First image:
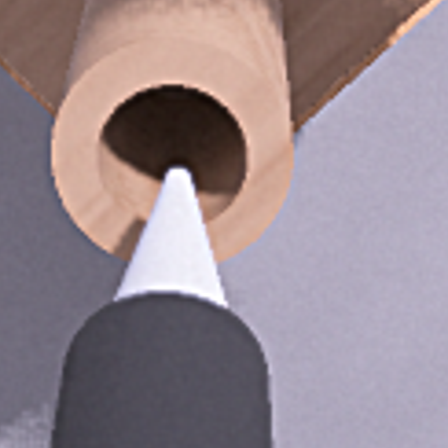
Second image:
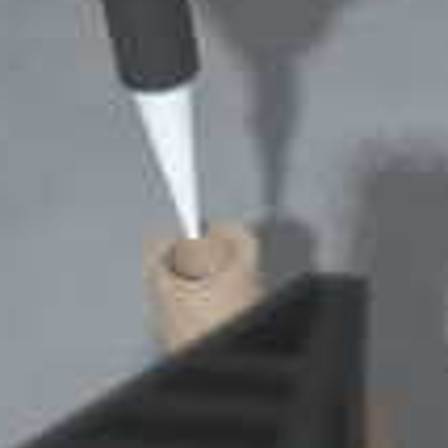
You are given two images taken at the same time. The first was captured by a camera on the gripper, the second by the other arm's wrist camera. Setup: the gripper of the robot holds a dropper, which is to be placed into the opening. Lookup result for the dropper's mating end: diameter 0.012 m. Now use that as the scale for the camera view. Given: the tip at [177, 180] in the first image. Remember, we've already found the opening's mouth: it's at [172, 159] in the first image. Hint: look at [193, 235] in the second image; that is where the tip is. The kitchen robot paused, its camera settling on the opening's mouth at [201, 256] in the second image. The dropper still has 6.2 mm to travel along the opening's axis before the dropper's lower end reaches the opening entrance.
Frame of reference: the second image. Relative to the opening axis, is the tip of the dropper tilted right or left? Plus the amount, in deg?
right, 0.2°
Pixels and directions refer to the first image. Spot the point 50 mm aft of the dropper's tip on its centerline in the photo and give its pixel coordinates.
[162, 440]
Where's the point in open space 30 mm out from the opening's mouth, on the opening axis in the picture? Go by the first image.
[162, 287]
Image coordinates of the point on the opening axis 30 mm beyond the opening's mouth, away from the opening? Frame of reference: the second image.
[177, 141]
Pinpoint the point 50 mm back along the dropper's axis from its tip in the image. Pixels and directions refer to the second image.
[151, 32]
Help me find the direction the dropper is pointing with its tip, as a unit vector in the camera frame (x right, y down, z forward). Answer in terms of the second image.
[0.02, 0.74, 0.67]
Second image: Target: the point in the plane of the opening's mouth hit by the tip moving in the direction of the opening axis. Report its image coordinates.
[198, 258]
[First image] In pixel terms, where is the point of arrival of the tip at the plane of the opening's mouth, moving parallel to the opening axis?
[179, 157]
